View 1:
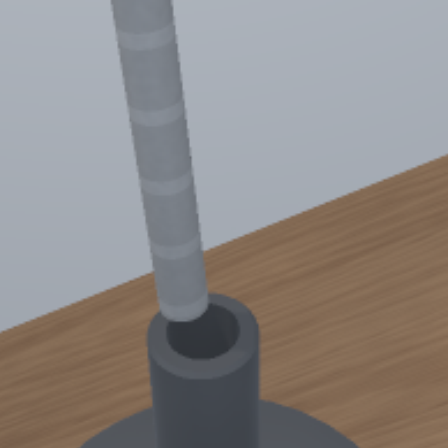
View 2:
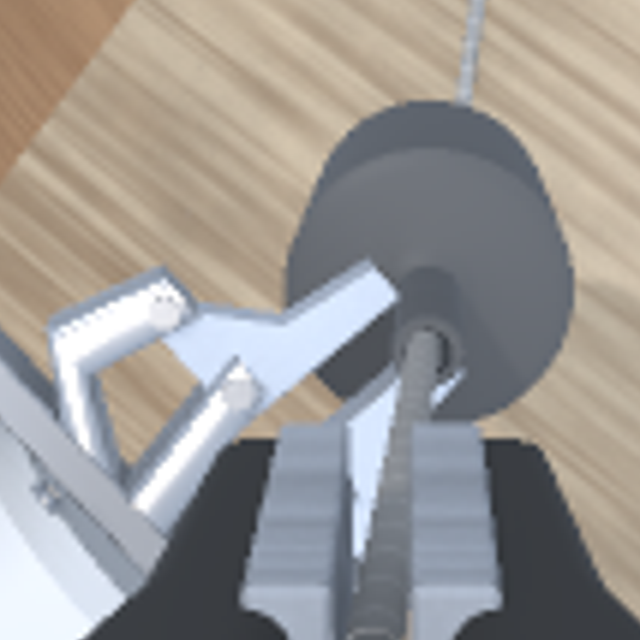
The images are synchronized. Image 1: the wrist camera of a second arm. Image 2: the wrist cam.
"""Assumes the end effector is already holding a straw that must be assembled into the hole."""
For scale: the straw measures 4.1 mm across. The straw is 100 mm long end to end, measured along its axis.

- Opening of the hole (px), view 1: (202, 330)
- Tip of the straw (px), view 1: (184, 303)
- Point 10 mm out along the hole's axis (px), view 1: (198, 240)
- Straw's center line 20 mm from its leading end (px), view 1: (156, 103)
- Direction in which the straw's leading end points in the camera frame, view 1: [0.07, 0.86, 0.50]
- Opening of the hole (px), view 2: (428, 353)
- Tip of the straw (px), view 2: (424, 347)
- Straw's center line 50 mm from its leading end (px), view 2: (405, 454)
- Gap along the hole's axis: 2.6 mm
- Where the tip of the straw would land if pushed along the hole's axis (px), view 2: (424, 341)
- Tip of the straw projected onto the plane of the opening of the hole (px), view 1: (185, 325)
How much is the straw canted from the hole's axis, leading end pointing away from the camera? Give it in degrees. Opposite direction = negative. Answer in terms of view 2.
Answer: 3
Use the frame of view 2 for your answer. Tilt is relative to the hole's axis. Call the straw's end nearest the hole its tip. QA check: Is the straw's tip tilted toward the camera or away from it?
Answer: The tip is tilted 3° away from the camera.
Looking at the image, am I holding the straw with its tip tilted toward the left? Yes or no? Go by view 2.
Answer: No
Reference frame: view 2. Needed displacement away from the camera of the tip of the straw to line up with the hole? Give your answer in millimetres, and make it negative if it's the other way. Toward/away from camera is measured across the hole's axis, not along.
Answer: 1.5
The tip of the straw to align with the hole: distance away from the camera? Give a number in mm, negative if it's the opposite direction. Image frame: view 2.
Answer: 1.5
